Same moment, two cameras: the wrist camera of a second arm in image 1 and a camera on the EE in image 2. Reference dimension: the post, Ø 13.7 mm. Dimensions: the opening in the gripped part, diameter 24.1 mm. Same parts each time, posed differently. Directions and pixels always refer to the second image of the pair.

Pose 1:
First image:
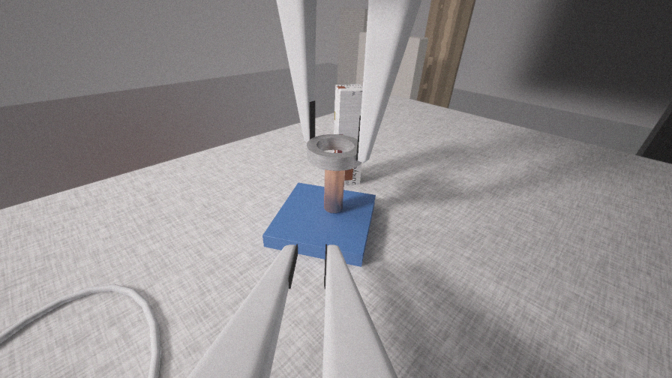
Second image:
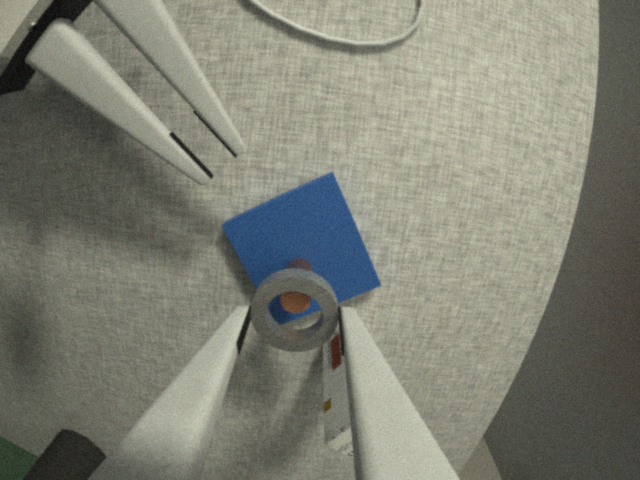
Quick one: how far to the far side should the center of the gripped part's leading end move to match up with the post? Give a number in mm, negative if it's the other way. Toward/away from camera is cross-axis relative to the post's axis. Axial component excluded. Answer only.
0
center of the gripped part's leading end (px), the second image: [295, 306]
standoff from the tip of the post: 4 mm

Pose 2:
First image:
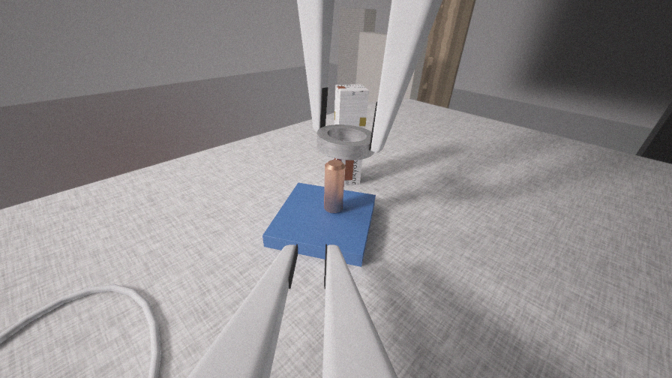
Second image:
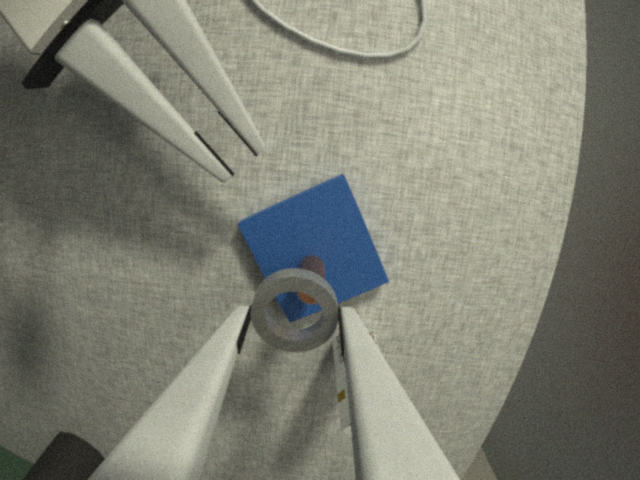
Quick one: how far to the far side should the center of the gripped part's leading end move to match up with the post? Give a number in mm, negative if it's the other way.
-1
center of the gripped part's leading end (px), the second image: [295, 306]
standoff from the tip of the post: 13 mm
